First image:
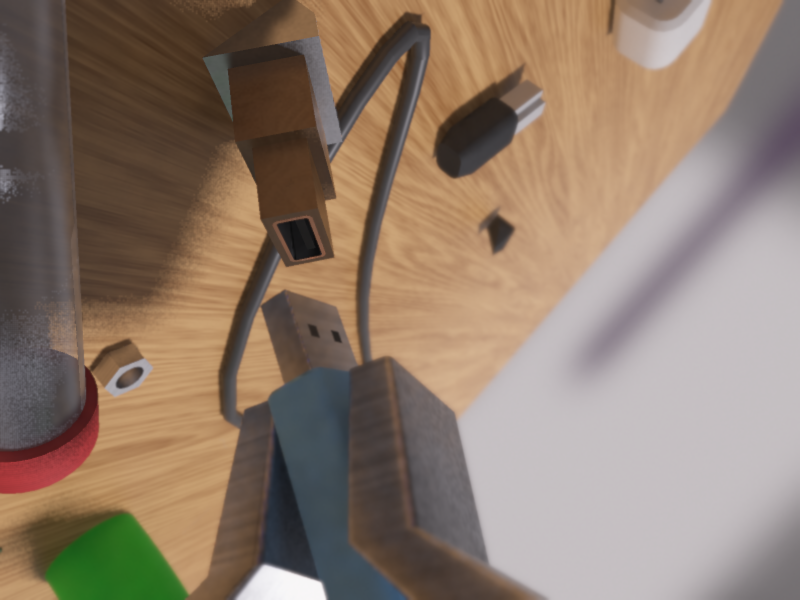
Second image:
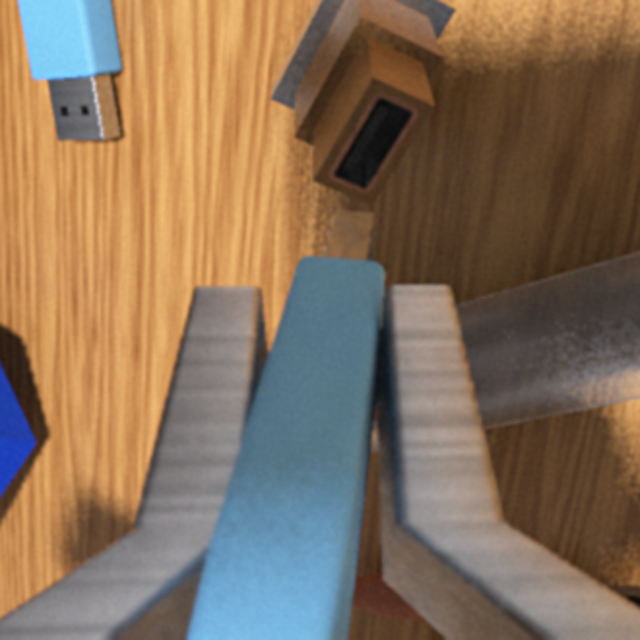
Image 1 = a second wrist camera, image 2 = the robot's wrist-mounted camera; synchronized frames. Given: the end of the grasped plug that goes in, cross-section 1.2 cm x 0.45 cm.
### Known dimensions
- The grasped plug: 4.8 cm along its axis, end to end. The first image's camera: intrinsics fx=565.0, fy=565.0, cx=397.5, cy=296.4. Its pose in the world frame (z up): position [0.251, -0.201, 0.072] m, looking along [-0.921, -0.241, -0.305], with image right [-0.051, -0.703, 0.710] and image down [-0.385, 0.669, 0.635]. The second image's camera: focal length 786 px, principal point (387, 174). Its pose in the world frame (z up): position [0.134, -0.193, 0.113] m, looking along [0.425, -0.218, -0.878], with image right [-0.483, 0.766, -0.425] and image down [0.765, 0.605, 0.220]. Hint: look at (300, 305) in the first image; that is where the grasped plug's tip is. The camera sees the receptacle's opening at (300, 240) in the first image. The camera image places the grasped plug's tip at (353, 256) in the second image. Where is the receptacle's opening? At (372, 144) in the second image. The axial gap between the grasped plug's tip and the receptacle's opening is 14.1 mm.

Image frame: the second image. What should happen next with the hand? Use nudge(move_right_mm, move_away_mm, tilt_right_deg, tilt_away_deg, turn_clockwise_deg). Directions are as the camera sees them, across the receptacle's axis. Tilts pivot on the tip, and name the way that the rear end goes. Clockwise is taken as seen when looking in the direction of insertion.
nudge(3.5, -6.1, 8, 5, 26)
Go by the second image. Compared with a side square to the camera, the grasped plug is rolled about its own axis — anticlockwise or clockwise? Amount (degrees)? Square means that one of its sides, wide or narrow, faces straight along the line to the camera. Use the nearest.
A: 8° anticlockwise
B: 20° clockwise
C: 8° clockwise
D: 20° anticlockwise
A
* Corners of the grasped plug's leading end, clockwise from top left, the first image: (258, 304), (284, 287), (337, 305), (313, 319)
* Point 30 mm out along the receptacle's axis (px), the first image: (328, 427)
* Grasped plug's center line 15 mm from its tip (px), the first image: (334, 406)
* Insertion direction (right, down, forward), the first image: [-0.19, -0.90, 0.39]
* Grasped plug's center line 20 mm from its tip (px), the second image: (328, 379)
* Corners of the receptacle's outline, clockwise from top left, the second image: (379, 95), (414, 112), (366, 189), (332, 175)
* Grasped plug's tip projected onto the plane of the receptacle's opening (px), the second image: (349, 188)
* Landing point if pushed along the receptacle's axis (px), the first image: (288, 217)
